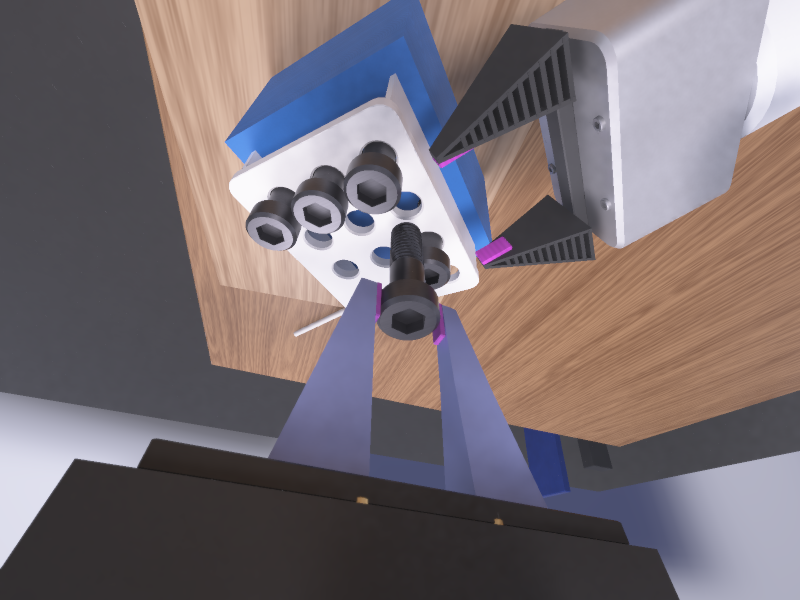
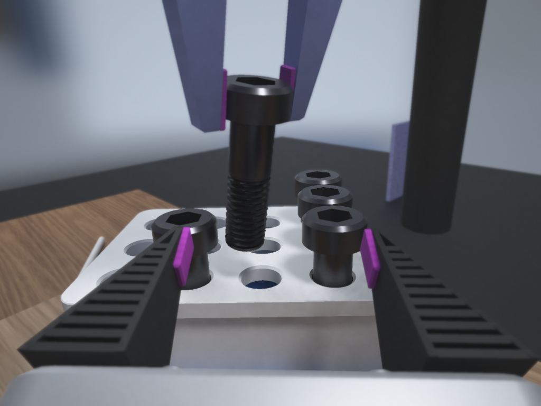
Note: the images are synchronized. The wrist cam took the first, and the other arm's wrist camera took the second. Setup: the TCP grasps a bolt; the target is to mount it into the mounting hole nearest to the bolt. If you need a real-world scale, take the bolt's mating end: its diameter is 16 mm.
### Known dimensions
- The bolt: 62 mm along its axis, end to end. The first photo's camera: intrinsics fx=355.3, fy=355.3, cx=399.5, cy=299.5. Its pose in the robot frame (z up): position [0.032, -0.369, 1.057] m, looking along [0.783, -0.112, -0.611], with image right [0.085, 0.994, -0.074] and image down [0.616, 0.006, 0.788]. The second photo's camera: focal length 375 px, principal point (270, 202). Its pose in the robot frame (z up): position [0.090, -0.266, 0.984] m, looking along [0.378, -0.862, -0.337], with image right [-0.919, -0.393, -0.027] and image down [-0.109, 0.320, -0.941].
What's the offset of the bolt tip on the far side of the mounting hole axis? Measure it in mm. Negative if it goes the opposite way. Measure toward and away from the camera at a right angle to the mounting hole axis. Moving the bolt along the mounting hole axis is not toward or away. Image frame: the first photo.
+6.3
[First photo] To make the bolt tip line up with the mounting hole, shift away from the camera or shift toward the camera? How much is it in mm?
Toward, 6.3 mm
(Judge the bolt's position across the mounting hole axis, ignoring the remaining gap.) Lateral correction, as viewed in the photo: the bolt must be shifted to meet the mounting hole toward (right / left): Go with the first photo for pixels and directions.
Left
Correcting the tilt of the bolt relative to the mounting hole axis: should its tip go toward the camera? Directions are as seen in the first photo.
Yes
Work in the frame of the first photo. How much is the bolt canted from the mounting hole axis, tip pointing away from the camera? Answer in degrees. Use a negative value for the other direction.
+10
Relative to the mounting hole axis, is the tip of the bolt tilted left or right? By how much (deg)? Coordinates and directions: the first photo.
Left, 4°
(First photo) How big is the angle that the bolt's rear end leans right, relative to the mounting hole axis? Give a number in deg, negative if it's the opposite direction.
+4
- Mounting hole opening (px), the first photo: (406, 206)
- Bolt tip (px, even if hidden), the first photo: (406, 234)
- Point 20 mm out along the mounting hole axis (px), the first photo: (403, 231)
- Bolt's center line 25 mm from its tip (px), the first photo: (406, 264)
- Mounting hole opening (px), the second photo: (261, 276)
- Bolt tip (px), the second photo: (244, 241)
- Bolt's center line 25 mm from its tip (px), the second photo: (248, 184)
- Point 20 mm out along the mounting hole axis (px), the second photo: (259, 231)
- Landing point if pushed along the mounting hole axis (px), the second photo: (246, 274)
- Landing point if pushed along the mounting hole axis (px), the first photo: (407, 215)
